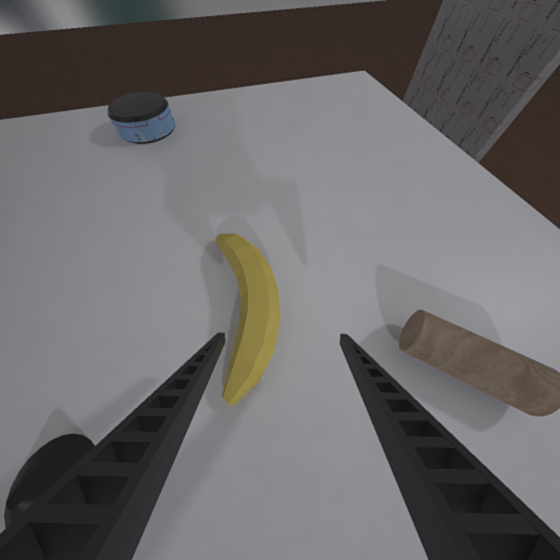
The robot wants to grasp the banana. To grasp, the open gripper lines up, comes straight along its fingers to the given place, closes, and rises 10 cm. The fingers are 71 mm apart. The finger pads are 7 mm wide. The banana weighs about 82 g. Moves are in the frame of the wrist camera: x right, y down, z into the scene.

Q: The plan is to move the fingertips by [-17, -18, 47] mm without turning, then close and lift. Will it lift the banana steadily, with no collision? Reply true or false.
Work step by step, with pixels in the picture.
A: Open fingertips: [219, 301] and [304, 302]
Their height above the table: 15 mm
Way in: clear.
The fingers overlap it by 22 mm from their tips.
Width at the pads: 32 mm
Once gripped, the pads press on it about 5° from head-on.
Weight: about 82 g
Center of mass: [250, 295]
The pads can hold that.
Answer: true

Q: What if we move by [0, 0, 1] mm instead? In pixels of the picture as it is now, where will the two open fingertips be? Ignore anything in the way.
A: [225, 336] and [339, 338]

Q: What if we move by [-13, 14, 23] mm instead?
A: [215, 348] and [313, 349]

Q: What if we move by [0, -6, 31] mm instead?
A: [235, 318] and [328, 320]

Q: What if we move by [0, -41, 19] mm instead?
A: [232, 273] and [332, 274]

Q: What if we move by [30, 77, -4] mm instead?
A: [272, 467] and [391, 469]

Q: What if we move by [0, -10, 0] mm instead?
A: [225, 322] and [340, 323]
